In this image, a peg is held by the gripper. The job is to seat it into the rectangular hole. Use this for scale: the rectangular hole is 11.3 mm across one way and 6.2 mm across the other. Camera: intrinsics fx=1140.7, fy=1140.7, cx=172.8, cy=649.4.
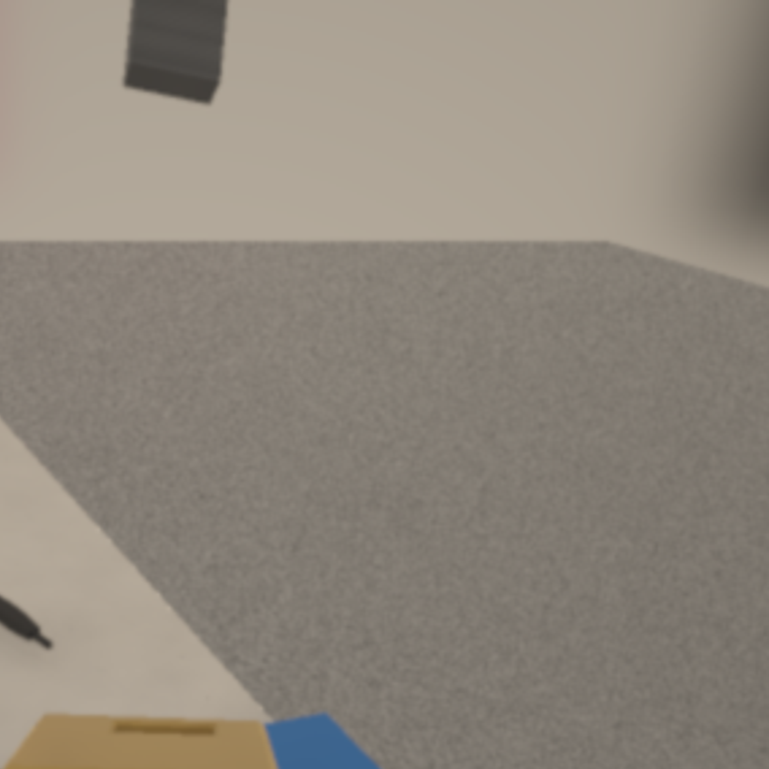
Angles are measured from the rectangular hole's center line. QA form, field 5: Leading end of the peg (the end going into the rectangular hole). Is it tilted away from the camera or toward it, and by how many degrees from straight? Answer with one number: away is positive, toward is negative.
-12°

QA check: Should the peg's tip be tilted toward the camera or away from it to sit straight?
The tip should be tilted 12° away from the camera.

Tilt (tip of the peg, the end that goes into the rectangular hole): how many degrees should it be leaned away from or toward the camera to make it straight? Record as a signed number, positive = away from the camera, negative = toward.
12°

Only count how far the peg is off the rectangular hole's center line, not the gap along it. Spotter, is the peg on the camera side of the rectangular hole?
No

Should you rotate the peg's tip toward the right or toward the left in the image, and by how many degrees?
Toward the right, 4°

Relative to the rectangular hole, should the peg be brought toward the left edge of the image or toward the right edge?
It should be brought toward the right edge.
